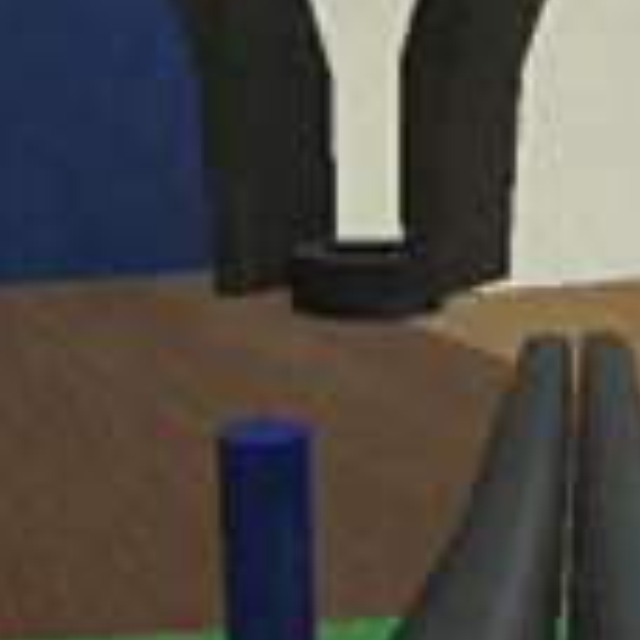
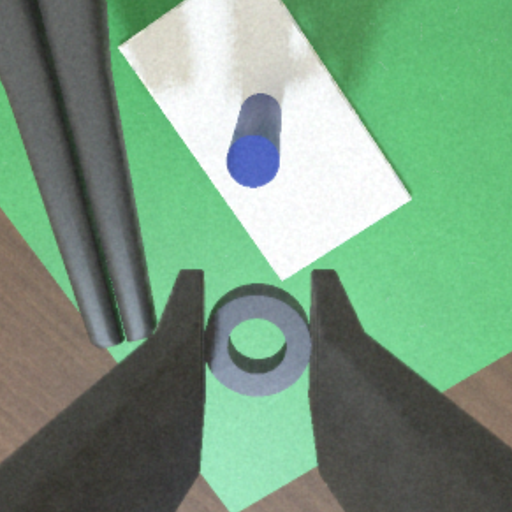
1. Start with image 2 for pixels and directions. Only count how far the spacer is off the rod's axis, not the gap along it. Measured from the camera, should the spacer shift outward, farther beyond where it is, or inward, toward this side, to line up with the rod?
Inward

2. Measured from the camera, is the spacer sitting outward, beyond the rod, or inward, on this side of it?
Outward

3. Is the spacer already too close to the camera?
No

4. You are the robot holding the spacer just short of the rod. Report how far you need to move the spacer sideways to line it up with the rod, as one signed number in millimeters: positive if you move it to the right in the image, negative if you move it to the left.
-3.8 mm
